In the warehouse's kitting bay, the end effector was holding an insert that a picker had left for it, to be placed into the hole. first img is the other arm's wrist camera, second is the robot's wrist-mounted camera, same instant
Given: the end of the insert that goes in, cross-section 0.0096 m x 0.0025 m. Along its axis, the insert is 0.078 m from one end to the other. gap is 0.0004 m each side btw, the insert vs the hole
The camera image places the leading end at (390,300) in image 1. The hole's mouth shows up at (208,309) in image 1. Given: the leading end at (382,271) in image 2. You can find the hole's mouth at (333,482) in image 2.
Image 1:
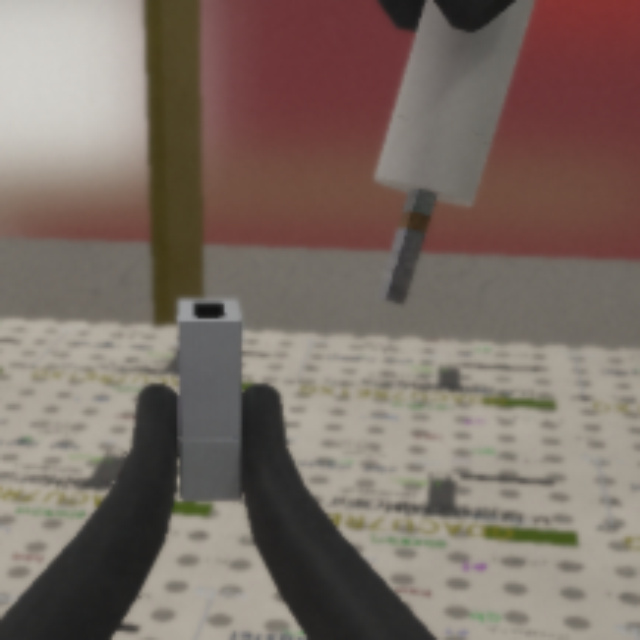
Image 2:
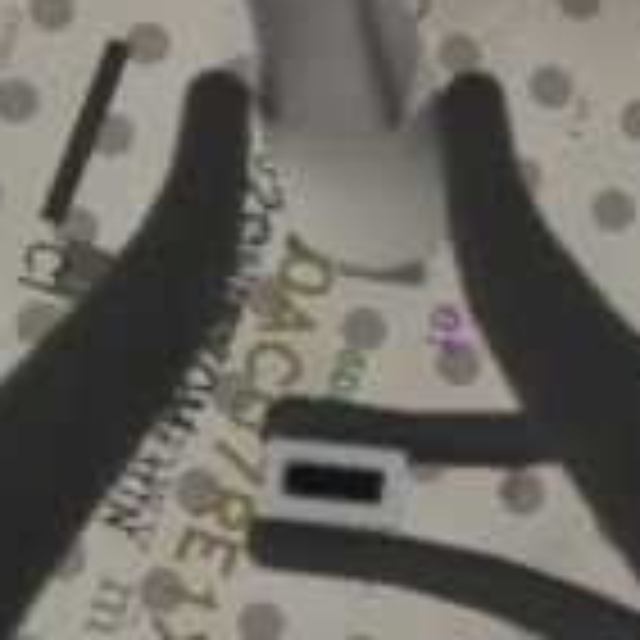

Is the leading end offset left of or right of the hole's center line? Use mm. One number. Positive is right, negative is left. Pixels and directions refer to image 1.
23.5
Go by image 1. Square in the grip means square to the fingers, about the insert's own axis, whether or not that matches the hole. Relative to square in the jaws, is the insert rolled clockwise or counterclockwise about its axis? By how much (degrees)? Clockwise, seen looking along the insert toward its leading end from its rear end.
clockwise, 11 degrees
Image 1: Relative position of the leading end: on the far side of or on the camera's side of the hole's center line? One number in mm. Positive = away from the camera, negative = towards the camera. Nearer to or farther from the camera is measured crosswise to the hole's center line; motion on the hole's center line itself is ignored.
-0.7
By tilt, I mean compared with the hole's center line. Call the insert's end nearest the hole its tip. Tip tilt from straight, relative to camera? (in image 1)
8° toward the camera.
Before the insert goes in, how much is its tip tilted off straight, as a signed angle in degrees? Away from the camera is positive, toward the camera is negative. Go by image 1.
-8°
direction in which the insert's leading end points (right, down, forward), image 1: [-0.26, 0.95, 0.17]
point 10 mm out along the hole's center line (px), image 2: (330,478)
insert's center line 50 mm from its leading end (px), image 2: (331,24)
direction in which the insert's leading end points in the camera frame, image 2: [0.07, 0.47, 0.88]
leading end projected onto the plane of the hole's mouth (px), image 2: (383,273)
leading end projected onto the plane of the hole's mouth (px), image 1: (390,312)
